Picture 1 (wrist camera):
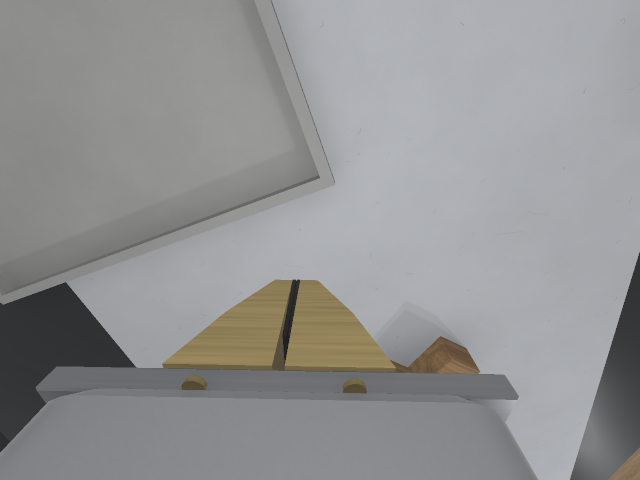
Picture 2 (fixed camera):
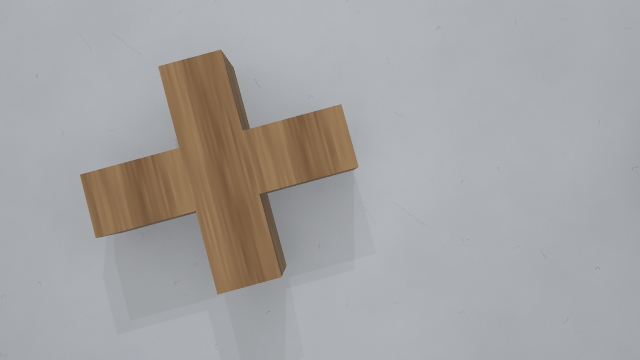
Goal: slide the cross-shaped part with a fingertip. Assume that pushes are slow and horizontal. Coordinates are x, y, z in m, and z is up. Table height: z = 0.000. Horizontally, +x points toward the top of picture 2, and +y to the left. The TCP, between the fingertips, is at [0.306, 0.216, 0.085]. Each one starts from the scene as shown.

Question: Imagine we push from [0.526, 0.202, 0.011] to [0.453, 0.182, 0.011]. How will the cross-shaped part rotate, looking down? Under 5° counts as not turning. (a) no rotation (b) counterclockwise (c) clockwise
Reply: b

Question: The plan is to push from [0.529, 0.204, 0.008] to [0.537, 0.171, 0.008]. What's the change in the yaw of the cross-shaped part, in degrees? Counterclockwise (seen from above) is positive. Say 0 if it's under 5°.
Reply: -25

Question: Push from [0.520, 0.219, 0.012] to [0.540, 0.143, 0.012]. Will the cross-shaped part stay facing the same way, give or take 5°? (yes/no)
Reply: no

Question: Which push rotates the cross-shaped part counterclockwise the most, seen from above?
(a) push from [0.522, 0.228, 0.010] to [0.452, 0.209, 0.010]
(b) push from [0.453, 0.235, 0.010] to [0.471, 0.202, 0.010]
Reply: (a)

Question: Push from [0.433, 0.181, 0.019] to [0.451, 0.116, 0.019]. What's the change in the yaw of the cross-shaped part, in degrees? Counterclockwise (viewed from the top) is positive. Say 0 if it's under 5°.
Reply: 40

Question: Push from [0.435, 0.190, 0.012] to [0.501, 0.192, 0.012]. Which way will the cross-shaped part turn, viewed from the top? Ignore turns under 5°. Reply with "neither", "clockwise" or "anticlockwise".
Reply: clockwise
